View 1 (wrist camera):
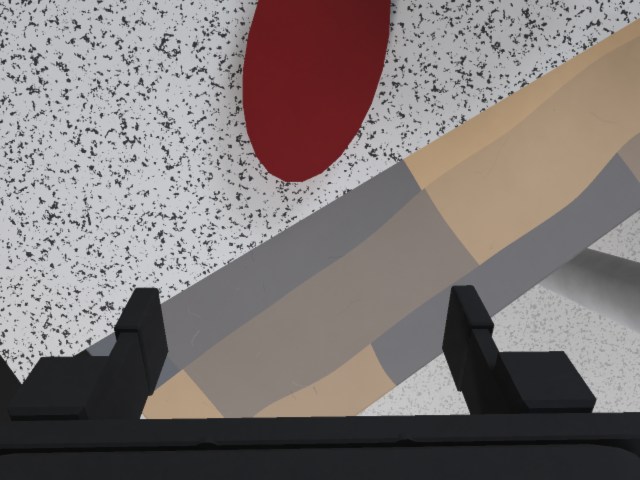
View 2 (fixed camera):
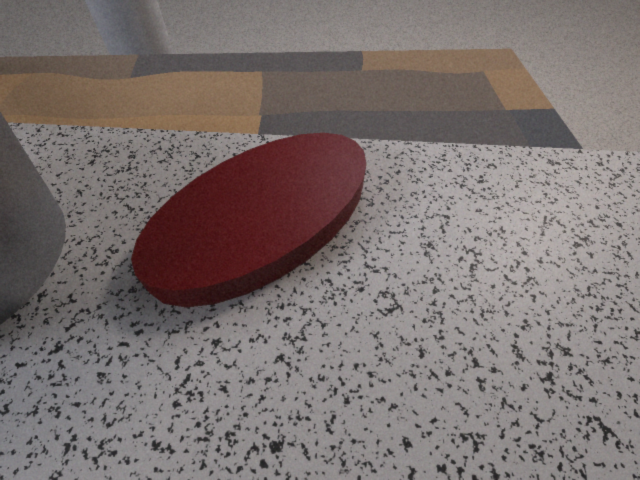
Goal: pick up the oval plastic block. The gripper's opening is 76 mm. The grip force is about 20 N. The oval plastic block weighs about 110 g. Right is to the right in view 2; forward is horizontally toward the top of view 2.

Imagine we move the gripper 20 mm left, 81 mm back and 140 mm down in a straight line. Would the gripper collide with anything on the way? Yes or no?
Yes
